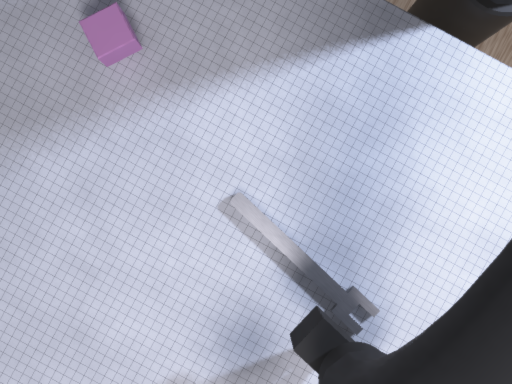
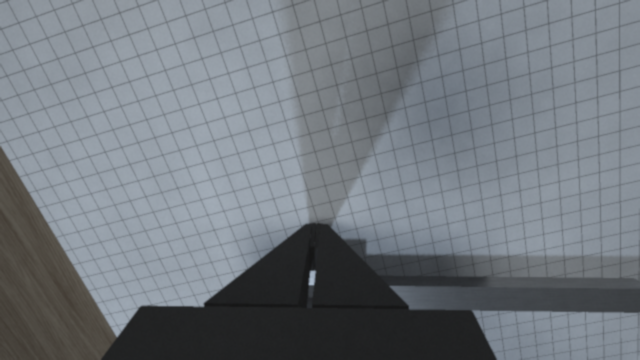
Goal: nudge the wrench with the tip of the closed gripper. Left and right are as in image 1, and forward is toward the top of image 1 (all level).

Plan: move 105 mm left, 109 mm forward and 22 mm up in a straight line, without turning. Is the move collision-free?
Yes
